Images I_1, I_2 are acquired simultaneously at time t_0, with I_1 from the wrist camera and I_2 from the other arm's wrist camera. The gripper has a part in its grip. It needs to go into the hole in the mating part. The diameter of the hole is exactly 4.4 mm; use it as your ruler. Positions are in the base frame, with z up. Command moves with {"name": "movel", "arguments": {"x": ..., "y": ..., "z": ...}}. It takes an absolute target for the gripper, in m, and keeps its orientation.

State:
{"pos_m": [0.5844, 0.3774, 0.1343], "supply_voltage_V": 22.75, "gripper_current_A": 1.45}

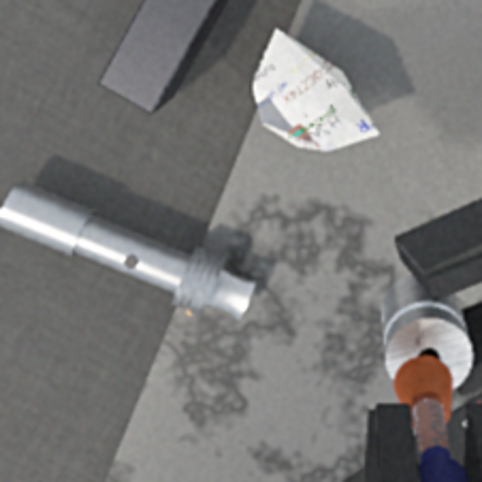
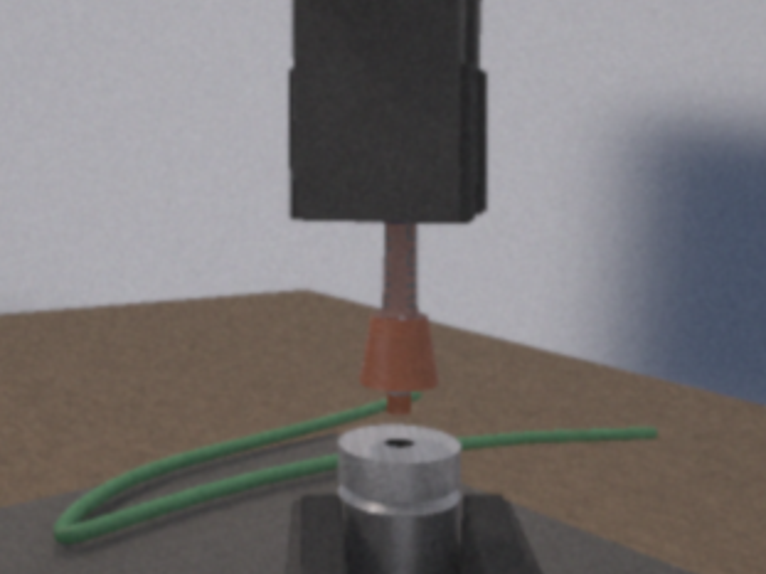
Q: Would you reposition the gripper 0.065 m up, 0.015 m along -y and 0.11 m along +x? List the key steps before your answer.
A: Now at [0.5844, 0.3774, 0.1343]
Move by [0.1100, -0.0150, 0.0650]
x: 0.5844 + 0.1100 = 0.6944
y: 0.3774 - 0.0150 = 0.3624
z: 0.1343 + 0.0650 = 0.1993
=> {"name": "movel", "arguments": {"x": 0.6944, "y": 0.3624, "z": 0.1993}}
